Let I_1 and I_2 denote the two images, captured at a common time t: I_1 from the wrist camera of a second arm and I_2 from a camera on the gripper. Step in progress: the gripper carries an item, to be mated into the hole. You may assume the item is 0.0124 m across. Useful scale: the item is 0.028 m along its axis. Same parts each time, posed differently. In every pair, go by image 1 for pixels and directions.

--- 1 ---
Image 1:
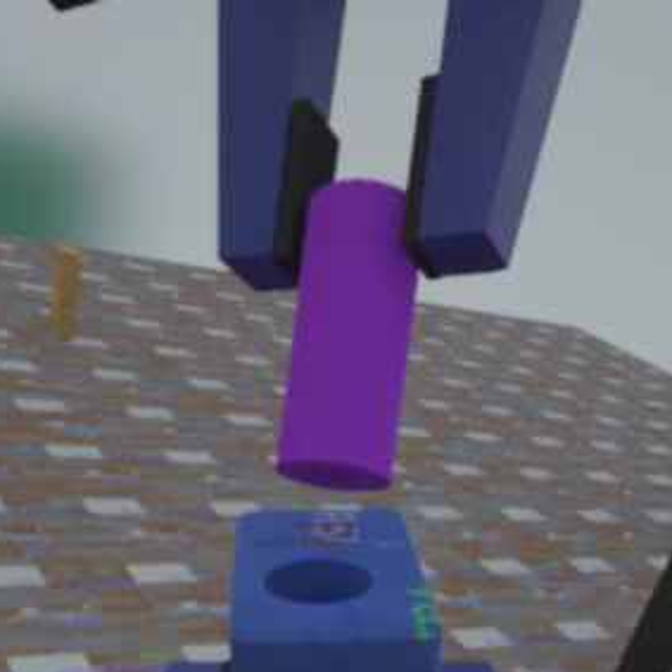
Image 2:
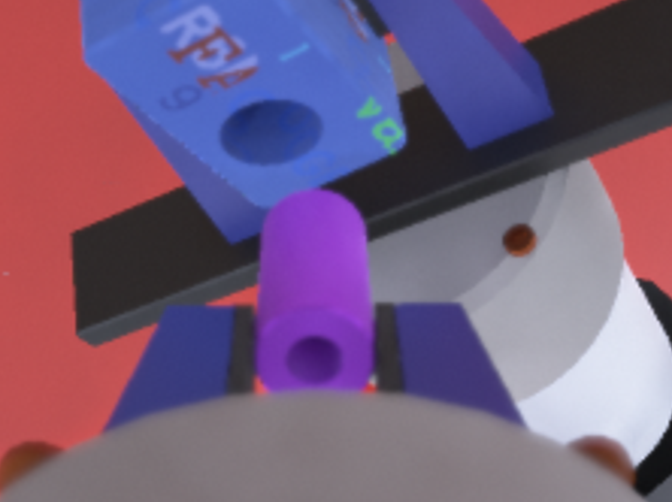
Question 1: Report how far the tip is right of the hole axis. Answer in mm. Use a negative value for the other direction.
+1.7
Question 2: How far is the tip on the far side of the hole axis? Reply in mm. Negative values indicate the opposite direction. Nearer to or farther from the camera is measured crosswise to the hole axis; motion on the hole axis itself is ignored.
-4.2
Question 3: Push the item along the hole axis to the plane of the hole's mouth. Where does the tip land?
(333, 595)

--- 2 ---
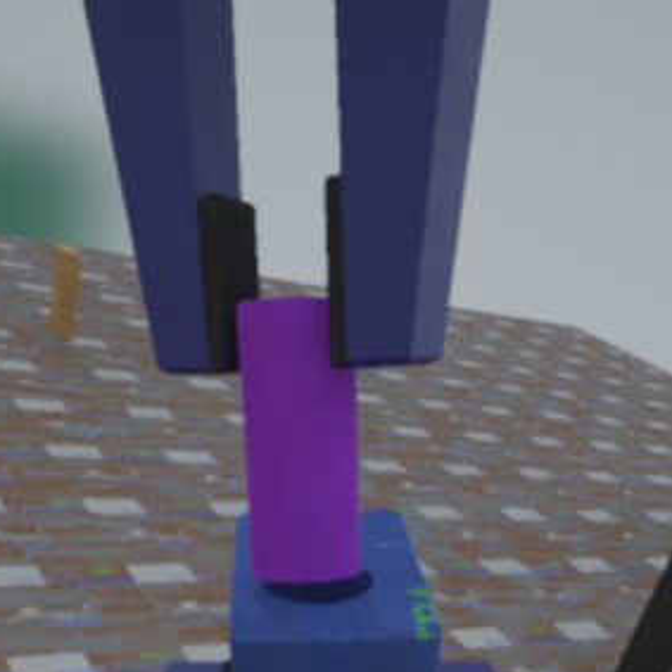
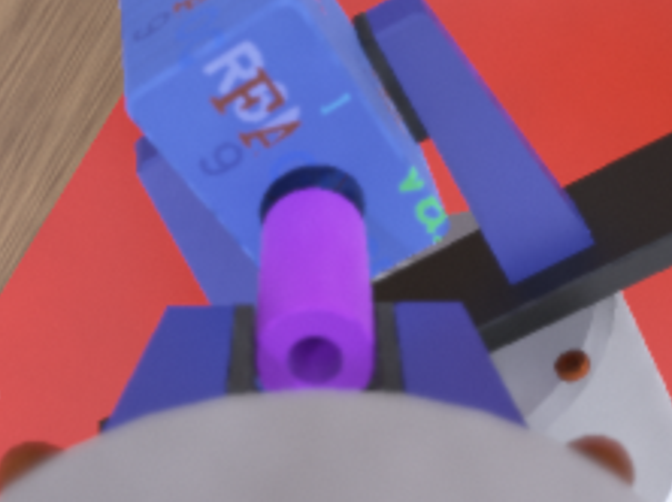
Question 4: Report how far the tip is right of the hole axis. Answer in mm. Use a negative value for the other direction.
-1.4
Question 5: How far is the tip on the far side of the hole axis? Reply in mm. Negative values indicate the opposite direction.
-2.1
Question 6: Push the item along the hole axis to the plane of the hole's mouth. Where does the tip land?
(306, 588)

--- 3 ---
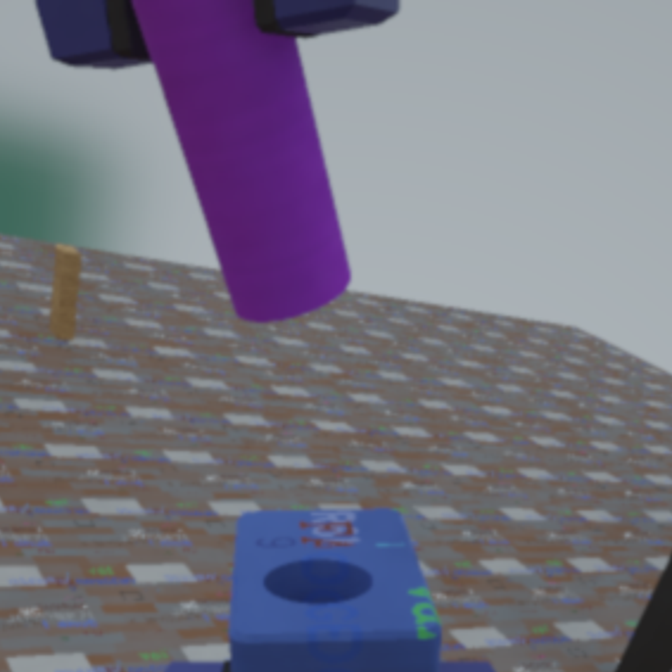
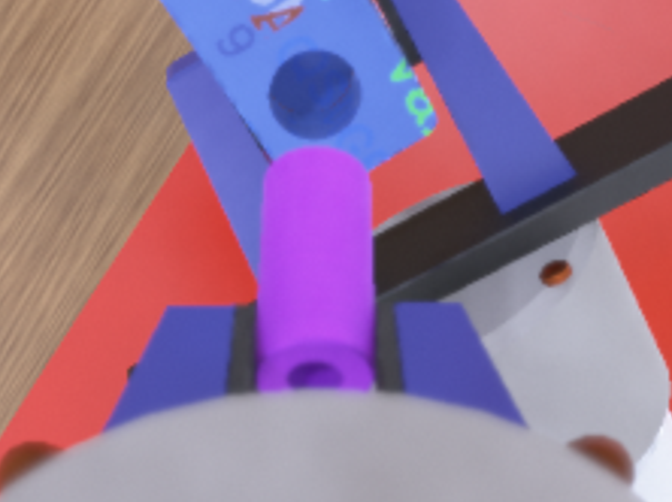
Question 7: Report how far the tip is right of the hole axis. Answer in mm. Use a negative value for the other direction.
-2.4
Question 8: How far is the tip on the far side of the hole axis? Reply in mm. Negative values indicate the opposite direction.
+1.3
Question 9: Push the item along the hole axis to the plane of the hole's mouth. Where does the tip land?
(298, 576)
